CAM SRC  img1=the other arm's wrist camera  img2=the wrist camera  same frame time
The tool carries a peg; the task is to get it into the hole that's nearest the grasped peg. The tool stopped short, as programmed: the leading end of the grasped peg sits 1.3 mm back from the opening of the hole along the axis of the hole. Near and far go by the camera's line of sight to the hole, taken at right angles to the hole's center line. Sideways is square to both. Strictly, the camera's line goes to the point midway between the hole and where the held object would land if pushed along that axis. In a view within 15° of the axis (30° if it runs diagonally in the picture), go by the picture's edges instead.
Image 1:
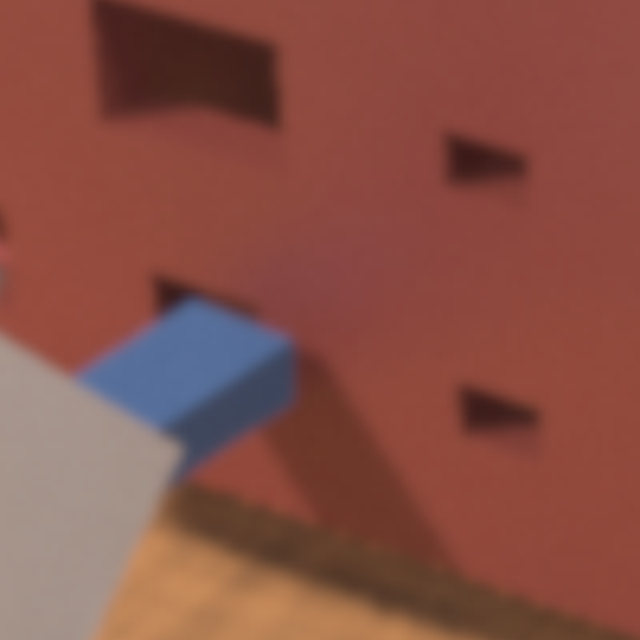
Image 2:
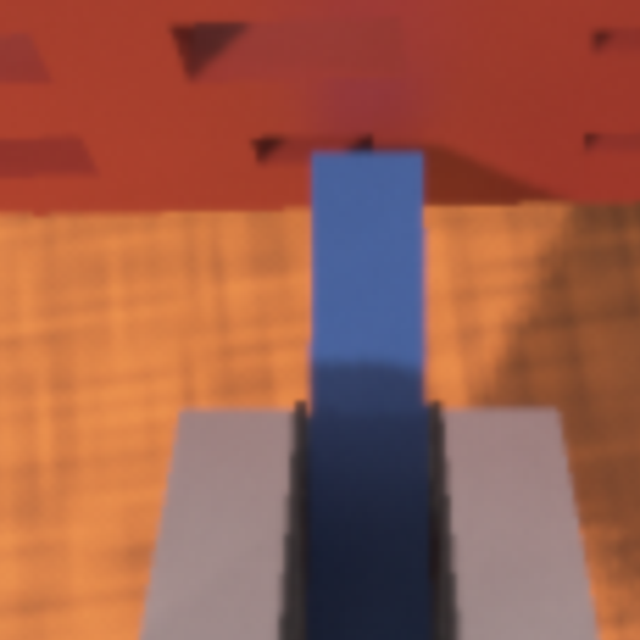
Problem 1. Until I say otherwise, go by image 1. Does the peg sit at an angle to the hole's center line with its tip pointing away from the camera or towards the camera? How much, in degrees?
0°
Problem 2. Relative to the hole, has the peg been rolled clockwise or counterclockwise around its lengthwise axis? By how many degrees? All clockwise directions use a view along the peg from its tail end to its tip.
Clockwise, 4°
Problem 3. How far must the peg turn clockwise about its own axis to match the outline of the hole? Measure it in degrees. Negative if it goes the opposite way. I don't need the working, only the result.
-4
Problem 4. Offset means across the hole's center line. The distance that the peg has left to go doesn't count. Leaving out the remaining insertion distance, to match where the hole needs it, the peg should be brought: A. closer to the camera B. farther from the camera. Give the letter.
B
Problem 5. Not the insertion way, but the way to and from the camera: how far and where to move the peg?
3.1 mm farther from the camera
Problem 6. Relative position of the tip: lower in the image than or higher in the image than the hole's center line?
Lower
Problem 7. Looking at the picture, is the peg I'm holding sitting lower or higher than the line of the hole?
lower
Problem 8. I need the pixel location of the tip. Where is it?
(243, 351)
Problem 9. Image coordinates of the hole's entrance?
(207, 326)
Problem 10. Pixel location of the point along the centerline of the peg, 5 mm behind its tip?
(193, 384)
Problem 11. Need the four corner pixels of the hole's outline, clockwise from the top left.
(150, 271), (259, 306), (265, 381), (157, 345)
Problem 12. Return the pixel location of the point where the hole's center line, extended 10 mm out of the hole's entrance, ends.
(105, 392)
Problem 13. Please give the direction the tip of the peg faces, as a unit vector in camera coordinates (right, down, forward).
[0.64, -0.45, 0.62]
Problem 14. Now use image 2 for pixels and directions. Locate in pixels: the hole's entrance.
(314, 150)
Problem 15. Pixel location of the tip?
(367, 165)
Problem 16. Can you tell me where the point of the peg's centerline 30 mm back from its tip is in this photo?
(368, 578)
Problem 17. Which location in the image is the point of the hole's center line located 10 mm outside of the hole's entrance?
(312, 278)
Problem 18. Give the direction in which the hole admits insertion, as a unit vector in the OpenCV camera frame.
[0.01, -0.90, 0.44]
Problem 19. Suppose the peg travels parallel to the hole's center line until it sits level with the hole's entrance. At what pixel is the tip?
(367, 149)
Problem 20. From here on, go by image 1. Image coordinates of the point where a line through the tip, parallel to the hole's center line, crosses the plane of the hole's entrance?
(256, 342)
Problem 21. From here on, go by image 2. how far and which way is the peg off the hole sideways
4.0 mm right
